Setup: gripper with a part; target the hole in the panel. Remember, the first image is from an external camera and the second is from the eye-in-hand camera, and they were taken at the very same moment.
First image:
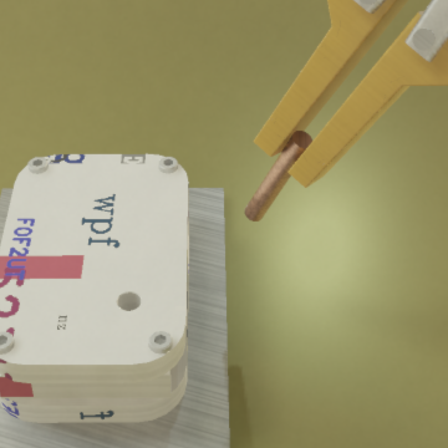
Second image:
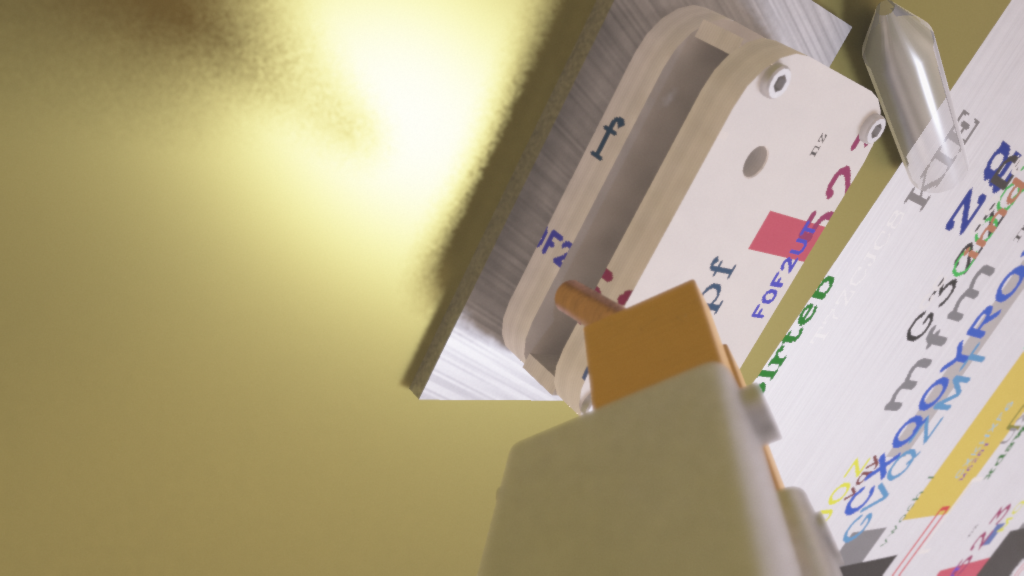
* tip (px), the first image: x=253, y=213
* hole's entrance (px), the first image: x=129, y=301
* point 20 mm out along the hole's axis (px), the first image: x=124, y=241
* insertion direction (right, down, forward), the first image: [0.00, 0.76, 0.65]
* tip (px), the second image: x=570, y=296
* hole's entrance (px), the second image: x=755, y=162
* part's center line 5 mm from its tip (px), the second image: x=586, y=306
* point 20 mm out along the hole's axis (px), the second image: x=855, y=220
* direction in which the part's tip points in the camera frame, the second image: [-0.43, -0.28, 0.86]
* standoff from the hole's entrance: 2 mm
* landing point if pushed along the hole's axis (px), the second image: x=561, y=289
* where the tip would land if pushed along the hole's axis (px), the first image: x=253, y=219
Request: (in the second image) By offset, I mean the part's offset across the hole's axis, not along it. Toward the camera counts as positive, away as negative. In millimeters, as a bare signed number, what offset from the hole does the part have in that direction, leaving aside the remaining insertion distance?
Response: 24
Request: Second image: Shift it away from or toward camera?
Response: Away
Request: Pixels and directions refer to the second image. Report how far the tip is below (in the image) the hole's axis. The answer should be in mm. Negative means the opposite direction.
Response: +33
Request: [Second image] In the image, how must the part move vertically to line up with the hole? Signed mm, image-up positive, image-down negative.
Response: +33 mm
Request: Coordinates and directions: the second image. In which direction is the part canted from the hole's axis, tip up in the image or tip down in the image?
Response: down
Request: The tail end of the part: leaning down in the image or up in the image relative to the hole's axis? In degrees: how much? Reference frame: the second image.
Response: up, 7.8°
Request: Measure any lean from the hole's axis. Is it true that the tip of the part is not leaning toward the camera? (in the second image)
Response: Yes
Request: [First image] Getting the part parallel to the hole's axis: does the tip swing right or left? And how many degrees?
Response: right, 17.9°
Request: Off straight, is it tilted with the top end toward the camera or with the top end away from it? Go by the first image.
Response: Top toward
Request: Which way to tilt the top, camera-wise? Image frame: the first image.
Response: Away from the camera.
